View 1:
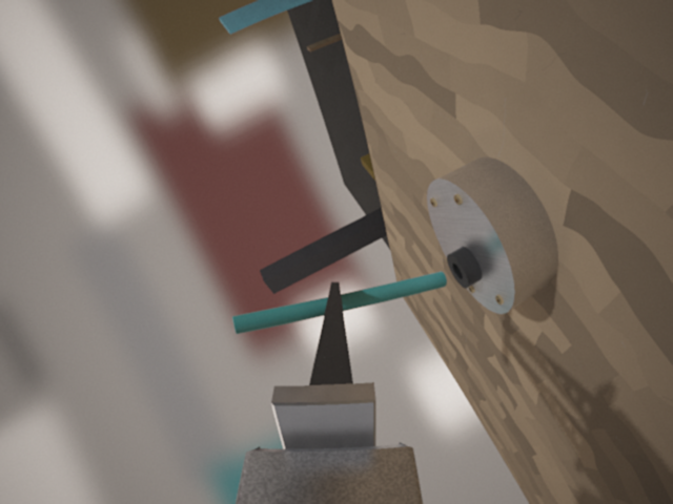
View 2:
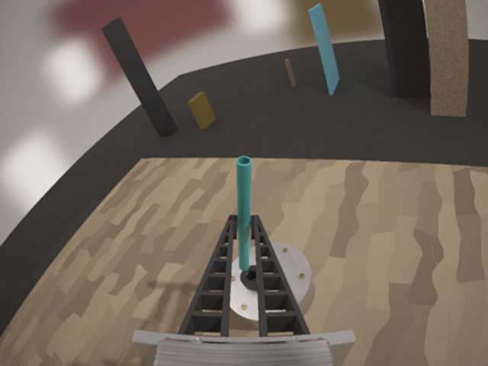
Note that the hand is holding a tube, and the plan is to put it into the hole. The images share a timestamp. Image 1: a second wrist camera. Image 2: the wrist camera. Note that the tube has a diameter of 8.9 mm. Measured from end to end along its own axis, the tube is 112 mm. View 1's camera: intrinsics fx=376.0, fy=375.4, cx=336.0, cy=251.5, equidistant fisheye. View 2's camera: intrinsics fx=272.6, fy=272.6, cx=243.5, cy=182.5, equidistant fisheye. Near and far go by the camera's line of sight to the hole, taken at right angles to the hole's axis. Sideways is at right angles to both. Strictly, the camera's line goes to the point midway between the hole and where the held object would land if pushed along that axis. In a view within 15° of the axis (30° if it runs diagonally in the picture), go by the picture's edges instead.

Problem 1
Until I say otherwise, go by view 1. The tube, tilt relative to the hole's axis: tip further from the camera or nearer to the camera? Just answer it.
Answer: Further

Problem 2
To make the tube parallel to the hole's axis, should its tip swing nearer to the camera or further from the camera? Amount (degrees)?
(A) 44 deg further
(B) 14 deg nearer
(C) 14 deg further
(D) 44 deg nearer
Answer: B

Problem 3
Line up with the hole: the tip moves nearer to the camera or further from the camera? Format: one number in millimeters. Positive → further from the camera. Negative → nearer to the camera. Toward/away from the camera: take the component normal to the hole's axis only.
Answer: -7

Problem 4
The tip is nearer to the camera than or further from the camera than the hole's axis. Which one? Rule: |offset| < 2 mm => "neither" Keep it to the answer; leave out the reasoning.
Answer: Further

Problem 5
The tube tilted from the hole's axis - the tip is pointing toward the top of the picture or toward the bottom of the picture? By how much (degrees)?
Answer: 14 deg down

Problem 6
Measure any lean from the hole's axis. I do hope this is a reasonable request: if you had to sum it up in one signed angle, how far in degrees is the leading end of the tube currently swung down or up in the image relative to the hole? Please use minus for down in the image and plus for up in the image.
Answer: -14°
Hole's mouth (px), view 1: (457, 271)
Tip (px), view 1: (442, 279)
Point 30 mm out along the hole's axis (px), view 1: (409, 298)
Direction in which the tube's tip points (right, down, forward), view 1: [0.95, -0.18, 0.25]
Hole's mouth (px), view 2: (251, 275)
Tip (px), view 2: (243, 266)
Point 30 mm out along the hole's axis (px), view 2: (239, 256)
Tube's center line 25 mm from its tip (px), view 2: (243, 250)
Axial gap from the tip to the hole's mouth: 8 mm
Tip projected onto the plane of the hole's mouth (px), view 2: (246, 270)
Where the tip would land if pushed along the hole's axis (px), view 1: (453, 272)

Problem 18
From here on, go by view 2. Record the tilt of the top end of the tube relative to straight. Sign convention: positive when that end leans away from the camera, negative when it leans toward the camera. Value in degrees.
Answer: -11°

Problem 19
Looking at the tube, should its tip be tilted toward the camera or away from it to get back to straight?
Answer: toward
